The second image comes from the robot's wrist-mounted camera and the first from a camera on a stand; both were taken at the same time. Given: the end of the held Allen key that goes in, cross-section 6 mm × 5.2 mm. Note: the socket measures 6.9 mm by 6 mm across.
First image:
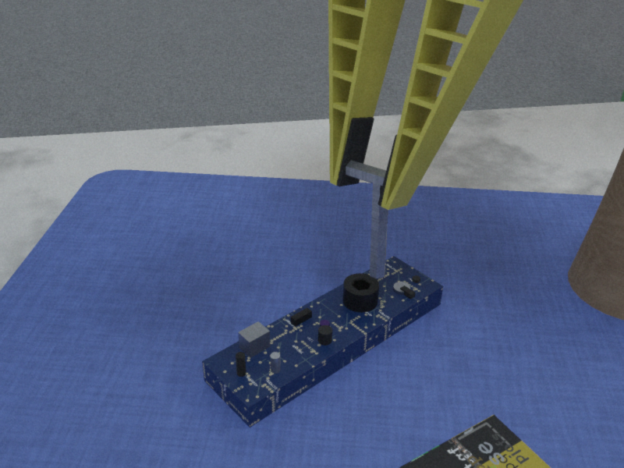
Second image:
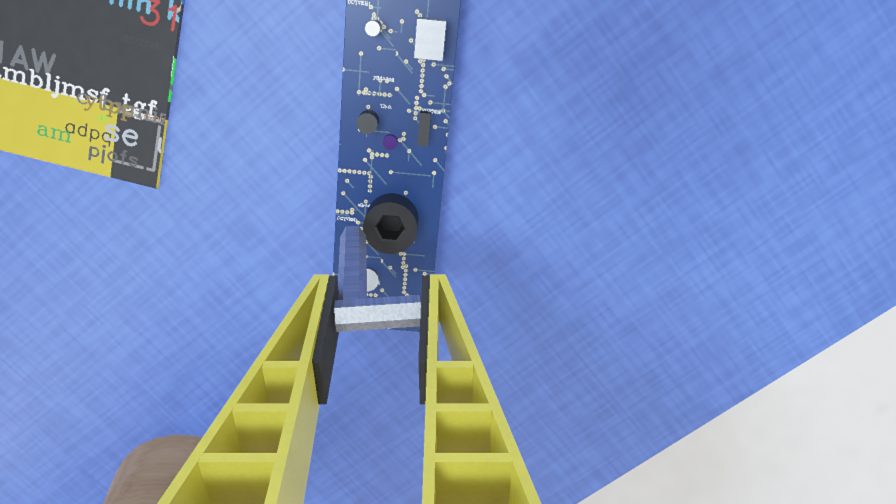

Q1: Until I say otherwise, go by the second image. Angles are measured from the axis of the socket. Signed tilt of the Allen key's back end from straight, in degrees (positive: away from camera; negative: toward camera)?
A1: +3°
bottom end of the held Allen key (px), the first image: (377, 275)
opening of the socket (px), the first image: (361, 284)
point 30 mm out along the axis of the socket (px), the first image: (365, 216)
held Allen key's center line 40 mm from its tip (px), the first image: (381, 169)
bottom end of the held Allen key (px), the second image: (353, 235)
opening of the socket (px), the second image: (390, 228)
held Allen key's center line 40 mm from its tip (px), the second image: (351, 322)
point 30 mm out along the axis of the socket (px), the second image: (379, 274)
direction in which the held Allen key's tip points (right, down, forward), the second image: [-0.10, -0.42, 0.90]
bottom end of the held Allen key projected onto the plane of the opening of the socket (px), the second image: (357, 223)
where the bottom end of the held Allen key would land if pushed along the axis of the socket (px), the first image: (375, 295)
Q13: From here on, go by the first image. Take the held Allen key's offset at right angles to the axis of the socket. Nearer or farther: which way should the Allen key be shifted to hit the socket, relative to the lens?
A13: Farther
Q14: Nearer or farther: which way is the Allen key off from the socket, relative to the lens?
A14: Nearer
